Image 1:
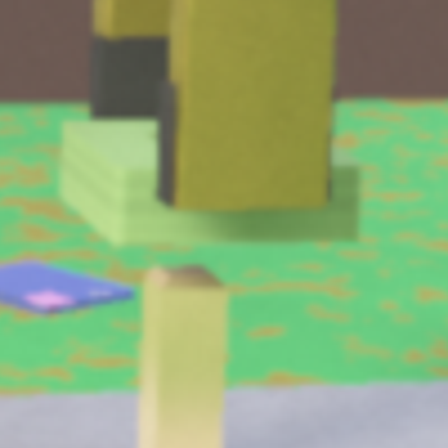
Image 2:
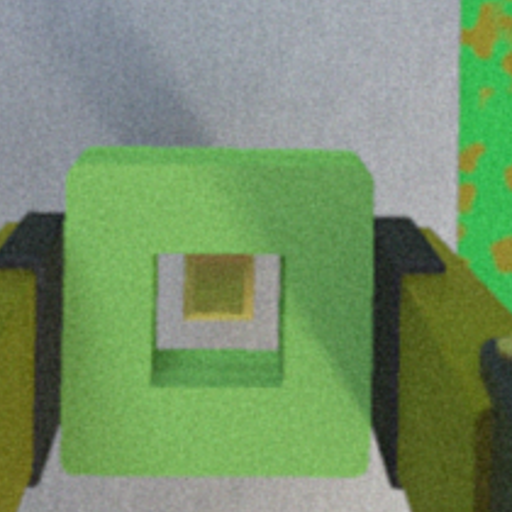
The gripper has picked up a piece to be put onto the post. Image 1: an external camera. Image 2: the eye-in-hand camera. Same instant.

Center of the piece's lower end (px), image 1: (206, 217)
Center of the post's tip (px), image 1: (186, 270)
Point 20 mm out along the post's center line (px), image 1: (191, 145)
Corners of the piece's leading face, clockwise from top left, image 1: (57, 194), (290, 191), (363, 242), (113, 246)
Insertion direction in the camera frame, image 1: [-0.04, 1.00, 0.02]
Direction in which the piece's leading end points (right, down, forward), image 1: [-0.04, 1.00, 0.02]
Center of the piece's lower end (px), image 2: (218, 288)
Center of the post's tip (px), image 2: (218, 288)
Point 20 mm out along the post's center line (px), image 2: (218, 342)
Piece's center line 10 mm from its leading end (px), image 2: (218, 314)
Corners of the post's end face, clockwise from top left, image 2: (194, 263), (244, 263), (243, 314), (193, 313)
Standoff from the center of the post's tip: 8 mm
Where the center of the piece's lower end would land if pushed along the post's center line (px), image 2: (218, 268)
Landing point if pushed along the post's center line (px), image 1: (204, 270)

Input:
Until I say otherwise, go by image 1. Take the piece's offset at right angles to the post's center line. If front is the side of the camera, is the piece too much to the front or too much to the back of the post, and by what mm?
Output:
Too much to the back, 1 mm.

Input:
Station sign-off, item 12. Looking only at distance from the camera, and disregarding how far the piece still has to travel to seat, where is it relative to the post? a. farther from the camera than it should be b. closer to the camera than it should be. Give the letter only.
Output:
a

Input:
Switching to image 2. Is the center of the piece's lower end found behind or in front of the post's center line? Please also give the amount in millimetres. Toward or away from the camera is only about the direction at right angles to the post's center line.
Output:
3 mm in front

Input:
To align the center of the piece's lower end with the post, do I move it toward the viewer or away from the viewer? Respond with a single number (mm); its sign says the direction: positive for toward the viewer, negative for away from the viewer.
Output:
-3
